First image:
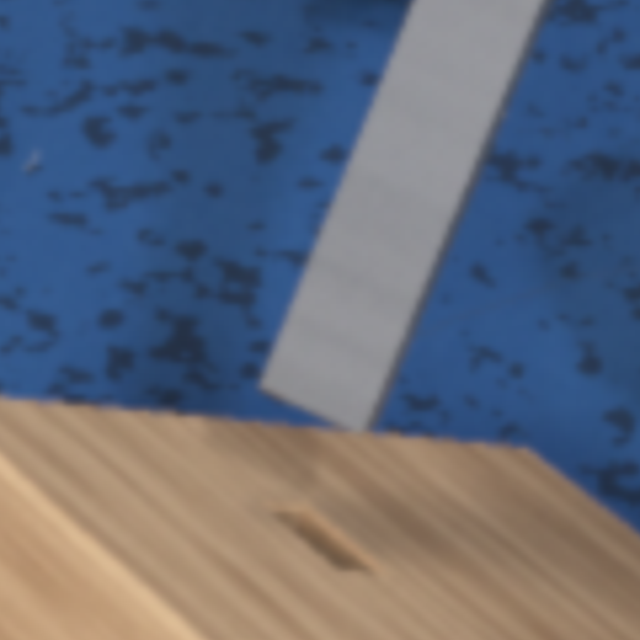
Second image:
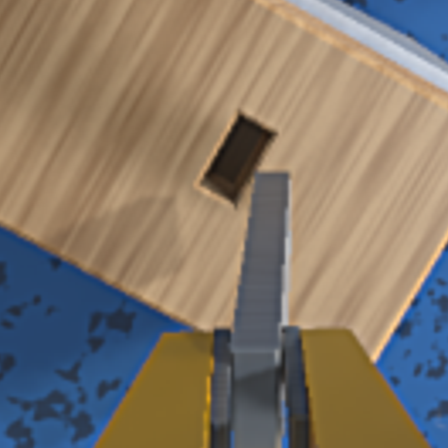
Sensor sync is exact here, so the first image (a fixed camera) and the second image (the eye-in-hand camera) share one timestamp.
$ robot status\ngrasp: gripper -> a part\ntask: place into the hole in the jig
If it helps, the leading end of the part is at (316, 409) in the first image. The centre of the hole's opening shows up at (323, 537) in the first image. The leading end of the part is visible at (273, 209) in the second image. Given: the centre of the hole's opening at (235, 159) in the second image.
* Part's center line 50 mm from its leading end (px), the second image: (260, 354)
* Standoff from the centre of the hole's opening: 1.07 cm
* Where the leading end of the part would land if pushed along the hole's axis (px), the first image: (265, 527)
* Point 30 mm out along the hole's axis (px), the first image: (471, 205)
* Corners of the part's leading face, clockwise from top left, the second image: (255, 170), (289, 170), (291, 246), (257, 247)
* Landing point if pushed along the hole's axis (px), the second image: (272, 189)
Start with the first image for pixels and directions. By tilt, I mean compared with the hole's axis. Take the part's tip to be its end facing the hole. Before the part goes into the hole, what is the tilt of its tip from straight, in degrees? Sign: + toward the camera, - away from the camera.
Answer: +3°
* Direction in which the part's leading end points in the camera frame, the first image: [-0.36, 0.88, 0.32]
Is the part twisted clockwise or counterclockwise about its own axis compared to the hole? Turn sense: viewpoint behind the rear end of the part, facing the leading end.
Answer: Counterclockwise
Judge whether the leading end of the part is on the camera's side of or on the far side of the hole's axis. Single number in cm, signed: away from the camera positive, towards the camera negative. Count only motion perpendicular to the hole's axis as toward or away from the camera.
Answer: -0.35
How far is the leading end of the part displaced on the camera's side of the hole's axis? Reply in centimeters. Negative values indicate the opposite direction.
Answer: 0.35
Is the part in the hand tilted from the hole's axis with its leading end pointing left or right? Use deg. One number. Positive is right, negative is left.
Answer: 1
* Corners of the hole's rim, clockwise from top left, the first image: (265, 504), (307, 507), (382, 569), (339, 567)
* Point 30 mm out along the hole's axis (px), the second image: (234, 214)
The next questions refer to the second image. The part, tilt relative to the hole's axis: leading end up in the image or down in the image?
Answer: Up
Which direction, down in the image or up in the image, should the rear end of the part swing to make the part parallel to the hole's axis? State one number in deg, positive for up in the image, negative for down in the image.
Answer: 2
